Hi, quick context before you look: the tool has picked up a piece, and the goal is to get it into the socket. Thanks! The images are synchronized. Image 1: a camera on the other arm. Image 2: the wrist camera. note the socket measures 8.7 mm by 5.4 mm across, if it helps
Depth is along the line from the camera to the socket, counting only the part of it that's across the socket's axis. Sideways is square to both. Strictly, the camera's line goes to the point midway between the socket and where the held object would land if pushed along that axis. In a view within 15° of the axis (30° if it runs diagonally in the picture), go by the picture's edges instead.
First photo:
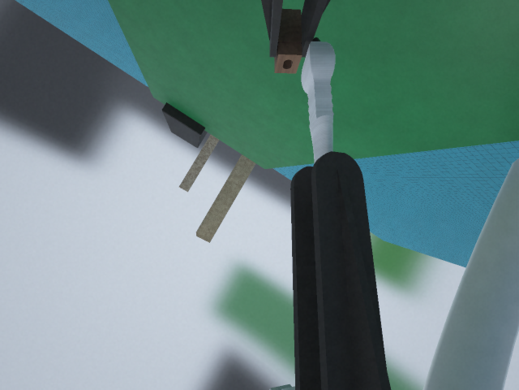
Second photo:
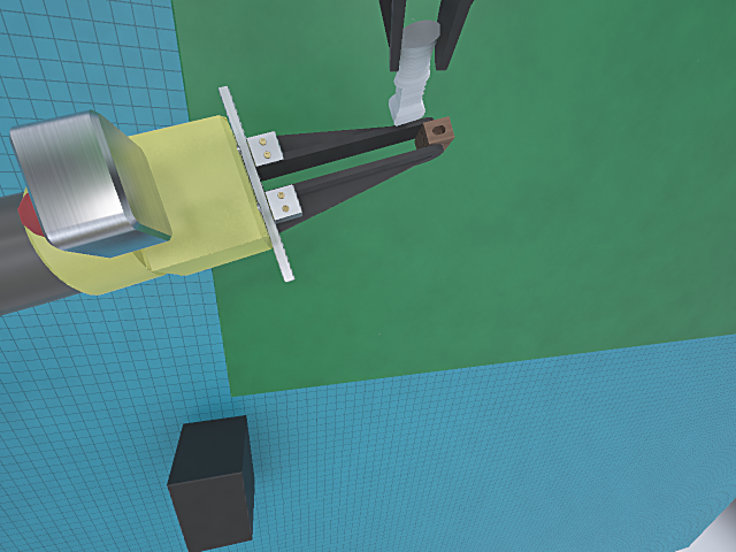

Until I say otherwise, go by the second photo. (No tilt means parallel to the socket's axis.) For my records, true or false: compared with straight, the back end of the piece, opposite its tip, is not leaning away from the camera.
True
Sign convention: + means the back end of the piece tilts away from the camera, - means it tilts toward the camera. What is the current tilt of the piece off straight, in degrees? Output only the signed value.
-3.9
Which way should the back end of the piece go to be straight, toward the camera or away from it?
Away from the camera, by 3.9°.
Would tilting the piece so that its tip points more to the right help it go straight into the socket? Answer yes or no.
no
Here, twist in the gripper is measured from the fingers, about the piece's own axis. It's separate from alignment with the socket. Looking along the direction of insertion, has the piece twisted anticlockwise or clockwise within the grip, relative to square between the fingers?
anticlockwise
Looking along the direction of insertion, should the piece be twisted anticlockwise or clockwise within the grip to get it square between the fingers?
clockwise
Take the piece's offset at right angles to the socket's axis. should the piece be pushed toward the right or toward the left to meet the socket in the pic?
toward the right
